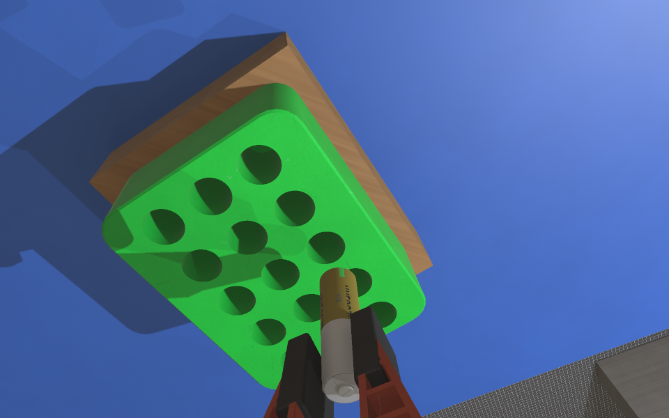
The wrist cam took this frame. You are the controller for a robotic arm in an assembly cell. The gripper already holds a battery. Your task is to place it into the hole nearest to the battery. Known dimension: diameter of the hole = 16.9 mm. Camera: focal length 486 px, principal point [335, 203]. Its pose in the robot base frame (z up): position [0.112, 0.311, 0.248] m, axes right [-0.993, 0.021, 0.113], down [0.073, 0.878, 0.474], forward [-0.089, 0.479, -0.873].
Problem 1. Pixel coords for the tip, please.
[337, 281]

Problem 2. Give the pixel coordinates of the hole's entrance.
[325, 248]

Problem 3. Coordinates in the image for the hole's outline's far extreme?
[328, 263]

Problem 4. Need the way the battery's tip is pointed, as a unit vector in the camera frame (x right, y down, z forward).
[-0.04, -0.51, 0.86]

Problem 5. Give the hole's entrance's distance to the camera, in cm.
21.0 cm

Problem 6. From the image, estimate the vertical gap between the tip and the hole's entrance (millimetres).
24

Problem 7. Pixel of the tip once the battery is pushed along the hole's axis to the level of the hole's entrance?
[331, 247]

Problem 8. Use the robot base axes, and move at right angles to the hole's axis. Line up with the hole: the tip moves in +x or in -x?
+x

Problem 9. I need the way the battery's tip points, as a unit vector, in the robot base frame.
[-0.07, -0.03, -1.00]

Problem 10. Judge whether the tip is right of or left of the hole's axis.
right

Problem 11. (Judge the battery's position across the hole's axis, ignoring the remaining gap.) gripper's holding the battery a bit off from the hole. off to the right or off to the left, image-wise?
to the right

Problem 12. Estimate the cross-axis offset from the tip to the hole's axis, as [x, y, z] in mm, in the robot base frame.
[2.4, 0.0, 0.0]

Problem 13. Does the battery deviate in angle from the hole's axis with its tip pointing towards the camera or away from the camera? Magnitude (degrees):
1° towards

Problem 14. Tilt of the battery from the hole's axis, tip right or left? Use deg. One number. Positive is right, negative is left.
4

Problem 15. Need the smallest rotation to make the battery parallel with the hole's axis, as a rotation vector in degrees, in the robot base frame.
[2, -4, 0]
